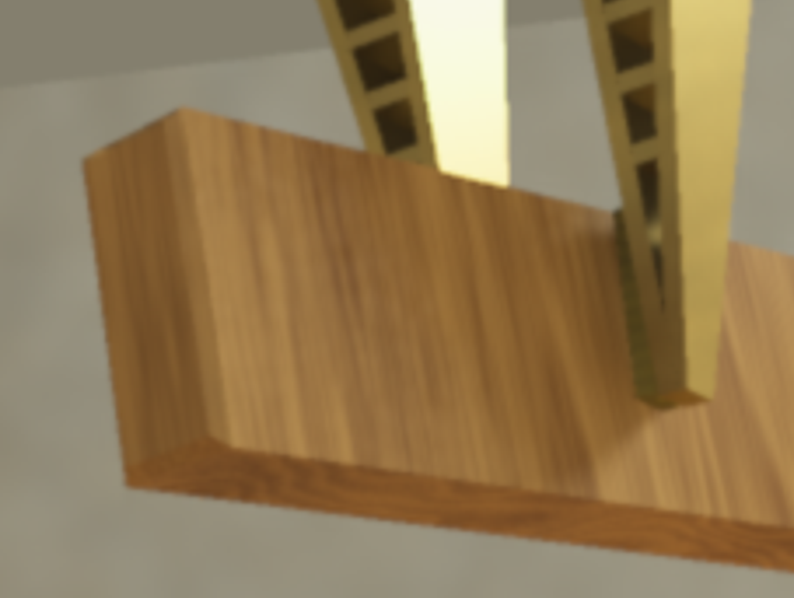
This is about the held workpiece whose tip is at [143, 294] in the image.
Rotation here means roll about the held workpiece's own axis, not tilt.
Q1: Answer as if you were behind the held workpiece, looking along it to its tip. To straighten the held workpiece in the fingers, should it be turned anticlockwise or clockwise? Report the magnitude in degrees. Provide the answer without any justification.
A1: Anticlockwise, 2°
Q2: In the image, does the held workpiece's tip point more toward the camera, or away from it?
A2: Toward
